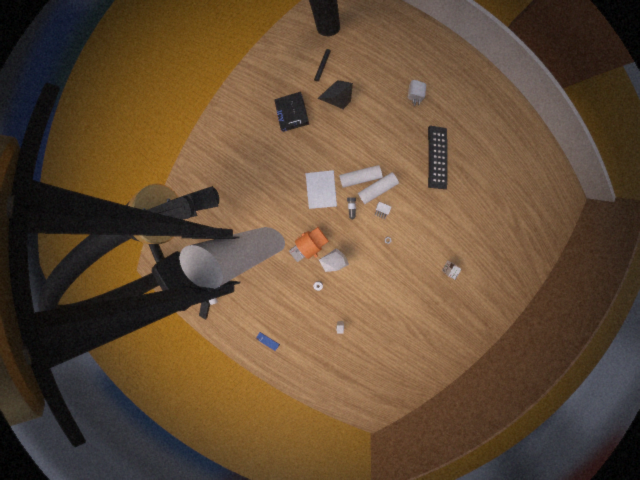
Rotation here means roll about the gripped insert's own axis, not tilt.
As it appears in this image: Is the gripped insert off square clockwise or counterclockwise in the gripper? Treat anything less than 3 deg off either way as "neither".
Clockwise
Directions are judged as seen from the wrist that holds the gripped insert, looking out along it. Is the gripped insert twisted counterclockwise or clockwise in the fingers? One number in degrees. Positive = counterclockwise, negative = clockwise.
-21
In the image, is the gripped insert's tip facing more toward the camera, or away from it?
Away
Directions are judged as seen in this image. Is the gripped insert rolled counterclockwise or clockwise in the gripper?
Clockwise
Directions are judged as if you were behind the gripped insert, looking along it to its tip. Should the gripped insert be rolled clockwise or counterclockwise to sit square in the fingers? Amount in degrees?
Counterclockwise, 21 deg
